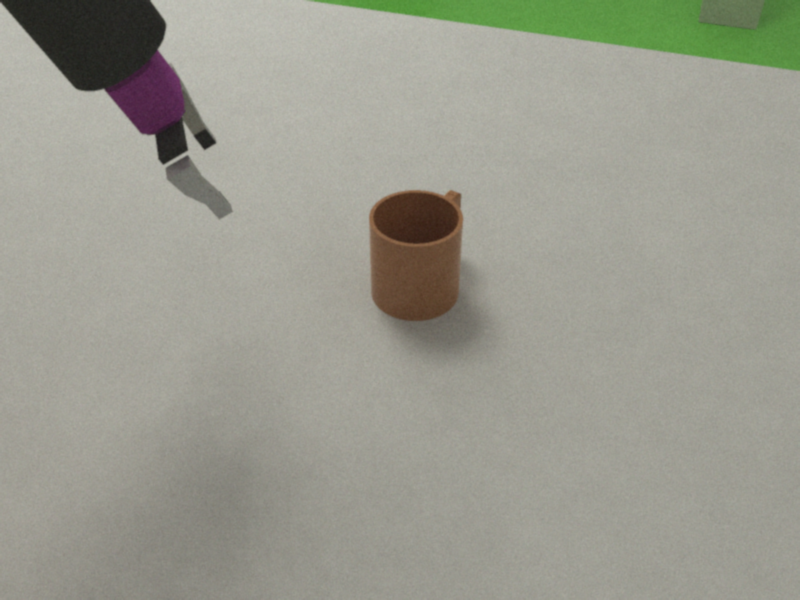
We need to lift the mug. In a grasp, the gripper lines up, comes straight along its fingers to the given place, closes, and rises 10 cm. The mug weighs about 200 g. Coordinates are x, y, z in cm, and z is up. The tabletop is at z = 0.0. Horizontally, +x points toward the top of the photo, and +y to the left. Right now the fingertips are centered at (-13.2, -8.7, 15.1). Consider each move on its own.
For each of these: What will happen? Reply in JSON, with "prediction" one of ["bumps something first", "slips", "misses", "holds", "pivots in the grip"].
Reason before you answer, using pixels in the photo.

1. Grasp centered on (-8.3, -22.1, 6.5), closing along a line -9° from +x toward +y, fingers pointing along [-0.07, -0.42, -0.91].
Open fingertips: (393, 262) and (409, 202)
Their height above the table: 6.5 cm
Way in: clear.
The fingers overlap it by 2.0 cm from their tips.
Width at the pads: 7.4 cm
Once gripped, the pads press on it about 10° from head-on.
Weight: about 200 g
Center of mass: (419, 257)
The pads can hold that.
Answer: {"prediction": "holds"}

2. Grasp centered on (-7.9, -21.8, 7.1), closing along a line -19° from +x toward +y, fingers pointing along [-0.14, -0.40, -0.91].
Open fingertips: (381, 251) and (414, 194)
Their height above the table: 7.1 cm
Way in: clear.
The fingers overlap it by 1.3 cm from their tips.
Width at the pads: 7.2 cm
Once gripped, the pads press on it about 20° from head-on.
Weight: about 200 g
Center of mass: (419, 257)
The pads can hold that.
Answer: {"prediction": "holds"}

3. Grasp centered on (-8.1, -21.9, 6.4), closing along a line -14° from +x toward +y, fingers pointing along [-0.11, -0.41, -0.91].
Open fingertips: (387, 260) and (411, 202)
Their height above the table: 6.4 cm
Way in: clear.
The fingers overlap it by 2.1 cm from their tips.
Width at the pads: 7.3 cm
Once gripped, the pads press on it about 10° from head-on.
Weight: about 200 g
Center of mass: (419, 257)
The pads can hold that.
Answer: {"prediction": "holds"}

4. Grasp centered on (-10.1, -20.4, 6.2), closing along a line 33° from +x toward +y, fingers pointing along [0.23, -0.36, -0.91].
Open fingertips: (355, 221) and (408, 274)
Their height above the table: 6.2 cm
Way in: clear.
The fingers overlap it by 1.9 cm from their tips.
They meet a corner or a slope.
That's too steep for friction to hold.
Answer: {"prediction": "slips"}

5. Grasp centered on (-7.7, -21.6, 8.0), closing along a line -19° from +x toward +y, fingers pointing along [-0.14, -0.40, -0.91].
Open fingertips: (378, 240) and (412, 184)
Their height above the table: 8.0 cm
Way in: clear.
The fingers overlap it by 0.3 cm from their tips.
They meet a corner or a slope.
That's too steep for friction to hold.
Answer: {"prediction": "slips"}

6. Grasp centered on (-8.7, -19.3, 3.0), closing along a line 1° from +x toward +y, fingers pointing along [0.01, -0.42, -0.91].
Open fingertips: (369, 236) and (368, 298)
Their height above the table: 3.0 cm
Way in: clear.
The fingers overlap it by 0.9 cm from their tips.
They meet a corner or a slope.
That's too steep for friction to hold.
Answer: {"prediction": "slips"}

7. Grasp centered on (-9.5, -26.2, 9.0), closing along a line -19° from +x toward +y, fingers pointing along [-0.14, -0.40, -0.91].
Open fingertips: (437, 244) and (467, 186)
Their height above the table: 9.0 cm
Way in: clear.
Between the pads: nothing. They close 0.8 cm short of it.
Answer: {"prediction": "misses"}

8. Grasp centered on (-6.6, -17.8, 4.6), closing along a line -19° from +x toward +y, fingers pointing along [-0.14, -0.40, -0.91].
Open fingertips: (334, 264) and (369, 208)
Their height above the table: 4.6 cm
Way in: clear.
Between the pads: nothing. They close 1.5 cm to the side of it.
Answer: {"prediction": "misses"}
